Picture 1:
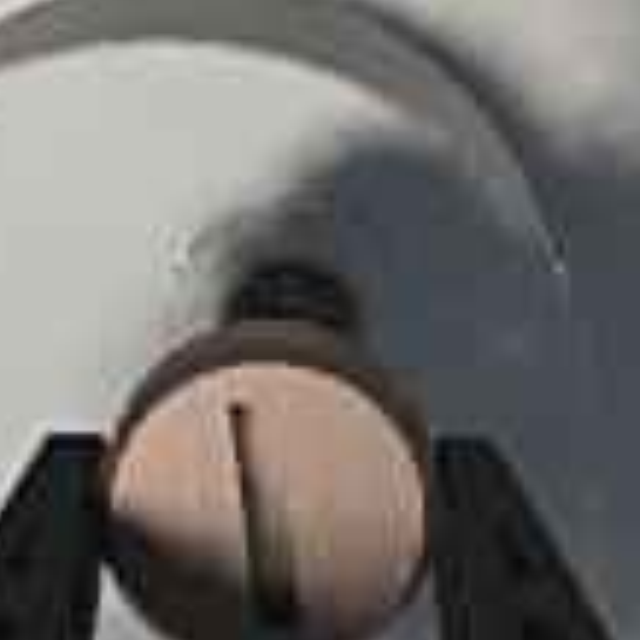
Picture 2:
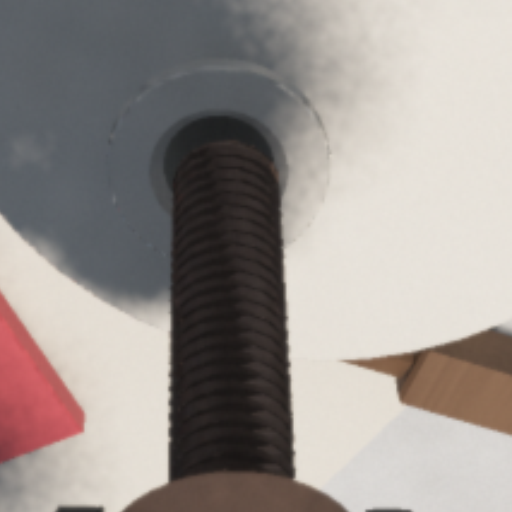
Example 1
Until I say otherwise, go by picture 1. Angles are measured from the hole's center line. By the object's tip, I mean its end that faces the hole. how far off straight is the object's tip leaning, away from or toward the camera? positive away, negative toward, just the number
+10°
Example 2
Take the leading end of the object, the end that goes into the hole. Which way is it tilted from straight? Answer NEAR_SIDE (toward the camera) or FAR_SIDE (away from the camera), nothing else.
FAR_SIDE
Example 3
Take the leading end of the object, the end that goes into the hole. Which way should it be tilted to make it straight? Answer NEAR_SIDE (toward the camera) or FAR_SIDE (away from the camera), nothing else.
NEAR_SIDE
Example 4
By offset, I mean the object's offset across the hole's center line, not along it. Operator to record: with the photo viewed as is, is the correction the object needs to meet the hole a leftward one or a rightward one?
Rightward
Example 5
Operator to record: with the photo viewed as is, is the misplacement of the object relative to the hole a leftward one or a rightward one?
Leftward
